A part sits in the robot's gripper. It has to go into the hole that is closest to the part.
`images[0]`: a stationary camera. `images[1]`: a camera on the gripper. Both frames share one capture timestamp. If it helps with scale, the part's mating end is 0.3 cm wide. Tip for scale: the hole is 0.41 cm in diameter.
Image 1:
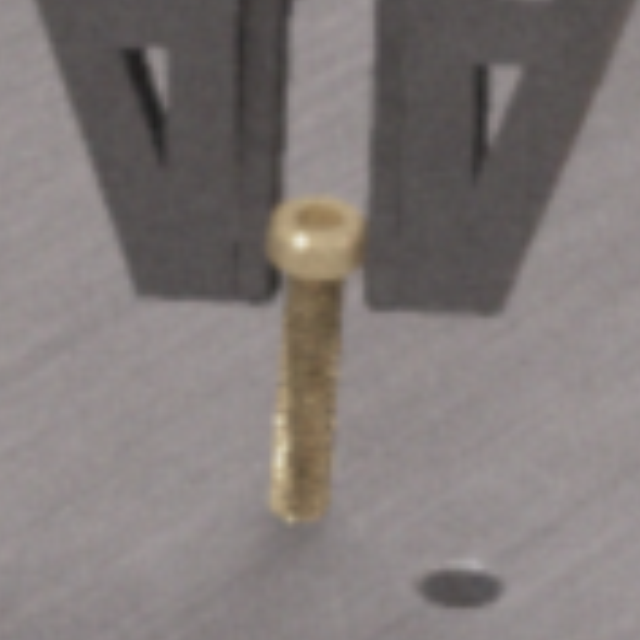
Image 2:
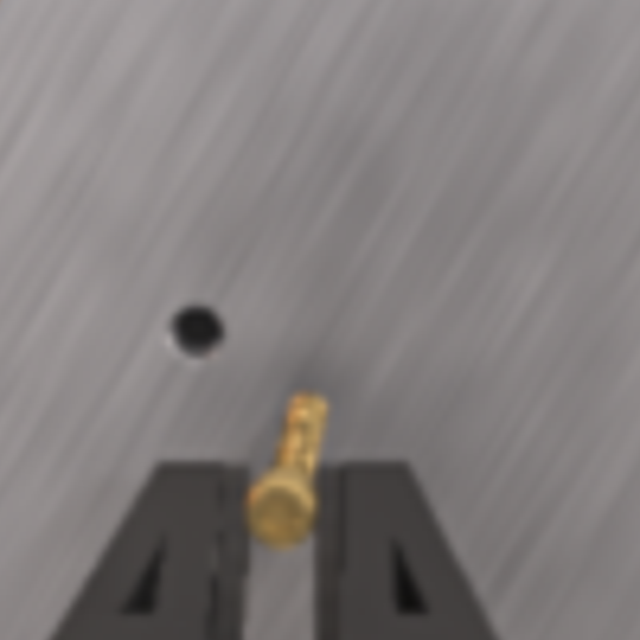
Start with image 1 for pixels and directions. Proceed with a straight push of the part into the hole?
No. Swing the part's rear end 3° left and 4° away from the camera, pivoting on its tip. Shift the part 8 mm right and 7 mm towards the camera. Then push it straight in.
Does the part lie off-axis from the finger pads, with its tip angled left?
Yes
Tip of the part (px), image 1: (299, 506)
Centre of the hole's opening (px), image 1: (460, 585)
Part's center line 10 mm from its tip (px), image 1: (311, 335)
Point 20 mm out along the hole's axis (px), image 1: (472, 220)
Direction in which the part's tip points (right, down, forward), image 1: [-0.10, 0.79, 0.60]
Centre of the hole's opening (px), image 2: (196, 333)
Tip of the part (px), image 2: (308, 410)
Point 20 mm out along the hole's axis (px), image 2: (153, 467)
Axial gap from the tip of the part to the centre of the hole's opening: 0 mm
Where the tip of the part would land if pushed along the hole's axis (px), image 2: (308, 409)
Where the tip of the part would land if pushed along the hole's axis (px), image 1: (299, 510)
